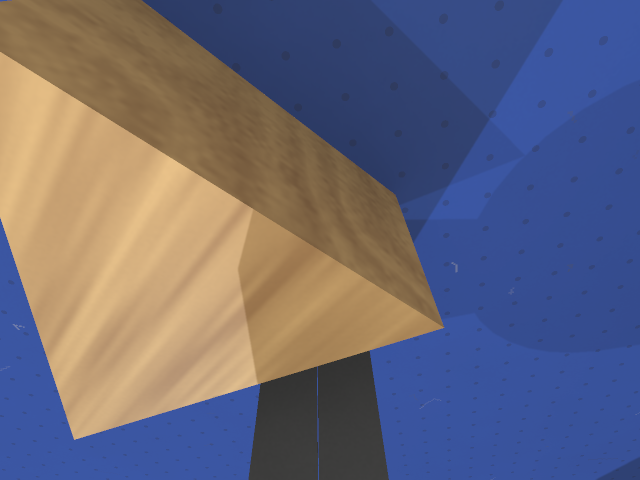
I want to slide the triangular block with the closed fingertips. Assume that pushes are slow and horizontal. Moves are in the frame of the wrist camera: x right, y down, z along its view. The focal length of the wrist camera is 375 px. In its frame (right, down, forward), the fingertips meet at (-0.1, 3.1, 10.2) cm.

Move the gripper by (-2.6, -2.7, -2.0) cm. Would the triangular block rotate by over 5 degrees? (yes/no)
yes
